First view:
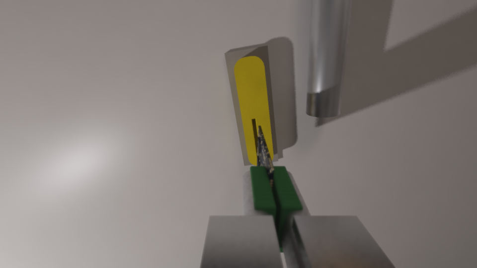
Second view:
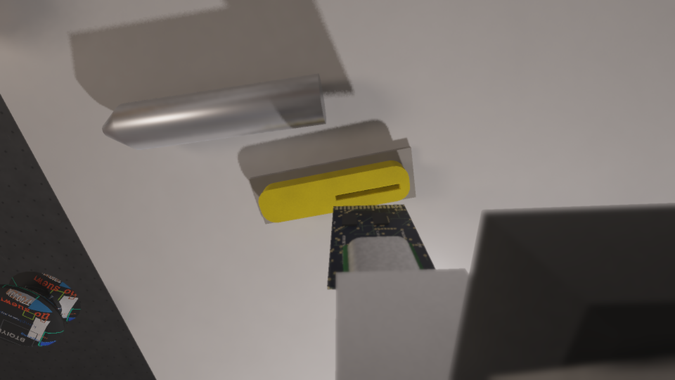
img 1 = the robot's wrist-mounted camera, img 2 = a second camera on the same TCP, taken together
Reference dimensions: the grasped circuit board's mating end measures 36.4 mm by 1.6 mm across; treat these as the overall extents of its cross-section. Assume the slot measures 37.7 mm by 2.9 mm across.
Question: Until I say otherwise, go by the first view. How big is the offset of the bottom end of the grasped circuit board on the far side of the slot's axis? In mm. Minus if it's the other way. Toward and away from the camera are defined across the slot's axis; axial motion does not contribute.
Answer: -1

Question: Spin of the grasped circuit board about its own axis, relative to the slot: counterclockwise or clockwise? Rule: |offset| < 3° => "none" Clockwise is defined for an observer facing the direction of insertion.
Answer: Clockwise

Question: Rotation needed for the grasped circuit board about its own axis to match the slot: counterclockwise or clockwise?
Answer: Counterclockwise
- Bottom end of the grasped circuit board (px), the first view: (258, 148)
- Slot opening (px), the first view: (256, 140)
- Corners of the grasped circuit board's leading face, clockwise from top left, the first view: (258, 125), (260, 125), (258, 170), (256, 170)
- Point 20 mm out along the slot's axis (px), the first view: (259, 151)
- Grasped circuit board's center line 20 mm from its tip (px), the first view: (261, 162)
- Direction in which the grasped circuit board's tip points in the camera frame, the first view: [0.01, -0.36, 0.93]
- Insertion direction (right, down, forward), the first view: [0.00, -0.38, 0.93]
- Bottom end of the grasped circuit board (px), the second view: (368, 206)
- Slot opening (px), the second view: (367, 192)
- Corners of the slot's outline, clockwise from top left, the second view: (335, 195), (399, 183), (400, 188), (336, 200)
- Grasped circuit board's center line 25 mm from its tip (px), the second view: (373, 233)
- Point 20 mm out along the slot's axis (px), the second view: (371, 207)
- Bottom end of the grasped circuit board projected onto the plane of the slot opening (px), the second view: (365, 192)
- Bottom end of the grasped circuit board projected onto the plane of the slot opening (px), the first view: (256, 139)
